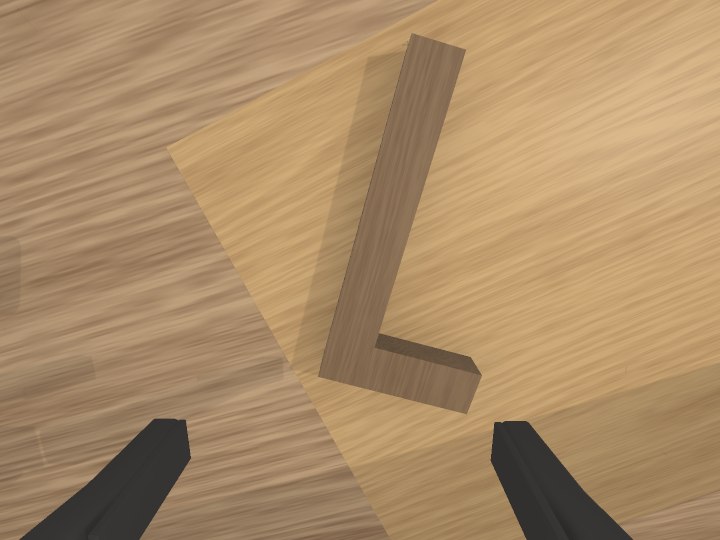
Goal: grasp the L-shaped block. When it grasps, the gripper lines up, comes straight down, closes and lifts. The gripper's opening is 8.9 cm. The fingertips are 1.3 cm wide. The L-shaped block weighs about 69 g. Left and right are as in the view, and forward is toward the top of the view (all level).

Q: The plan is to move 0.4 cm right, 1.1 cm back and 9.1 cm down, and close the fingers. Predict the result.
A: It's held firmly, and lifts cleanly.

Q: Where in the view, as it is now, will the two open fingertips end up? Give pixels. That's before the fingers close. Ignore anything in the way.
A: (277, 340) and (439, 341)

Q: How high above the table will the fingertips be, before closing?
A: 1.0 cm
